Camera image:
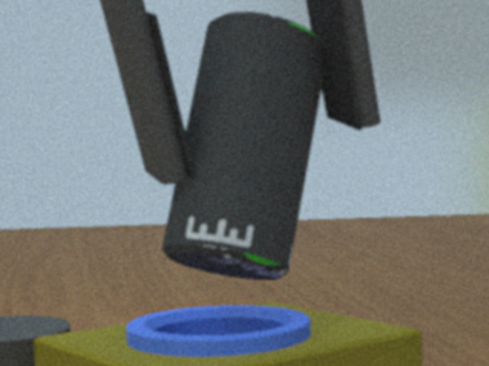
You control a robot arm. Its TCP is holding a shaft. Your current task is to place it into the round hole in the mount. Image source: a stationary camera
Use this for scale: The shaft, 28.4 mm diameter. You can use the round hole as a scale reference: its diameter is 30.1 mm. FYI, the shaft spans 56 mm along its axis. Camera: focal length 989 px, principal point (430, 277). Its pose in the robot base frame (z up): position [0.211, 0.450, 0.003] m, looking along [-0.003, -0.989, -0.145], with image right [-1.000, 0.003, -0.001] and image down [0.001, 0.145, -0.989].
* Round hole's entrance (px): (220, 320)
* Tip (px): (224, 267)
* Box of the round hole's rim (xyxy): [152, 309, 285, 333]
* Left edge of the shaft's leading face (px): (167, 256)
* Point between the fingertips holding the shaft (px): (266, 146)
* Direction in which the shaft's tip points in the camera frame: [-0.15, 0.97, -0.19]
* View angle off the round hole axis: 79°
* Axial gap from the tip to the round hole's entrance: 13.2 mm
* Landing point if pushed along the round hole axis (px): (226, 325)
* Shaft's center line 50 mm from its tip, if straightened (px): (217, 37)
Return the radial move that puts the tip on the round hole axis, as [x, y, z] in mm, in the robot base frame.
[2.6, -5.3, 0.0]
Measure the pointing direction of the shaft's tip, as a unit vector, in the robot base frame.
[0.15, 0.33, -0.93]
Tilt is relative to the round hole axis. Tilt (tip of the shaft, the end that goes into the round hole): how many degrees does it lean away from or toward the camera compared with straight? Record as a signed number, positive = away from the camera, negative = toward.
-17°
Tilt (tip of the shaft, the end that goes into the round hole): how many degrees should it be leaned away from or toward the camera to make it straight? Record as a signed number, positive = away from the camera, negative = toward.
17°
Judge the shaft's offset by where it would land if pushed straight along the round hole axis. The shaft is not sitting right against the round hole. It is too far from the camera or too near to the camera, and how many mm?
Too near to the camera, by 5.8 mm.
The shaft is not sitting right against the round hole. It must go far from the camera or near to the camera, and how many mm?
Far from the camera, by 5.8 mm.
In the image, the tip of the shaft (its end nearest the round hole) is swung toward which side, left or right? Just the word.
left
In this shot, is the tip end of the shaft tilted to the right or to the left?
It's tilted to the left.
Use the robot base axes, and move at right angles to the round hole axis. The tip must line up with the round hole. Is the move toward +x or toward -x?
+x
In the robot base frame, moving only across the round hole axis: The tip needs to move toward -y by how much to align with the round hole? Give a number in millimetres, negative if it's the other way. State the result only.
+5.3
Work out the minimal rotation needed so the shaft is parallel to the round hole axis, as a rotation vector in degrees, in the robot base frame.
[-19, 9, 0]
